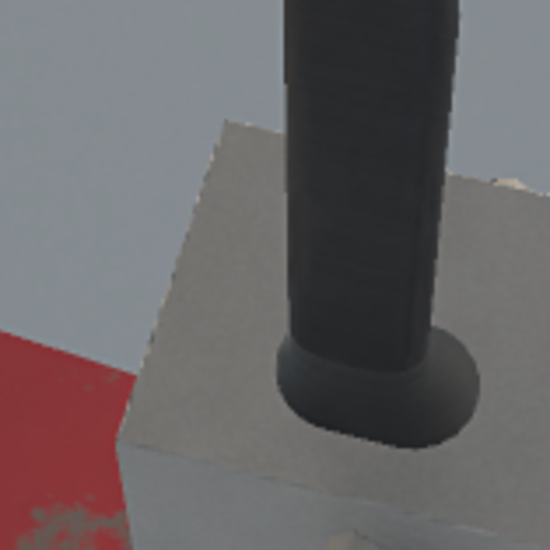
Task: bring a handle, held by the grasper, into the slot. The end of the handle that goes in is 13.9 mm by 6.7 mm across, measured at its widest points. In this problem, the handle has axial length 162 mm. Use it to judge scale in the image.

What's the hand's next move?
It's lined up and straight, so slide it straight in.
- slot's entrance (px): (377, 376)
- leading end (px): (358, 349)
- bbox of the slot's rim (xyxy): [275, 306, 479, 448]
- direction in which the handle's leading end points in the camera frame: [-0.03, 0.57, 0.82]
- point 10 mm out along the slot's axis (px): (379, 333)
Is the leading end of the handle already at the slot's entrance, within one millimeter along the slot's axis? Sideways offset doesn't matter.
no
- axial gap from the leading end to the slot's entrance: 10.7 mm
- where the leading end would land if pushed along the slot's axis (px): (356, 395)
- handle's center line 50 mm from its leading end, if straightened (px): (368, 82)
